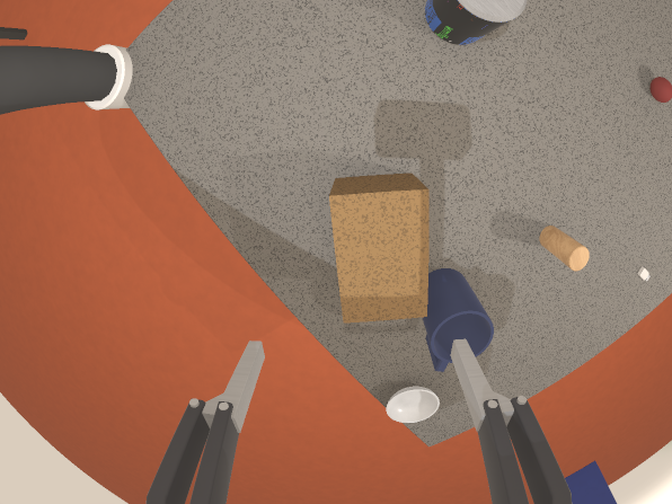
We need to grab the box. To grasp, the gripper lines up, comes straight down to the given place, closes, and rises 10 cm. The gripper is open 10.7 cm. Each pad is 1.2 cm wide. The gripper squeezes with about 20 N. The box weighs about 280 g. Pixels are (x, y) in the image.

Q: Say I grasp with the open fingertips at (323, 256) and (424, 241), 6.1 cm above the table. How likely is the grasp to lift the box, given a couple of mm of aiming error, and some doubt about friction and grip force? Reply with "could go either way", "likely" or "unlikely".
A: likely
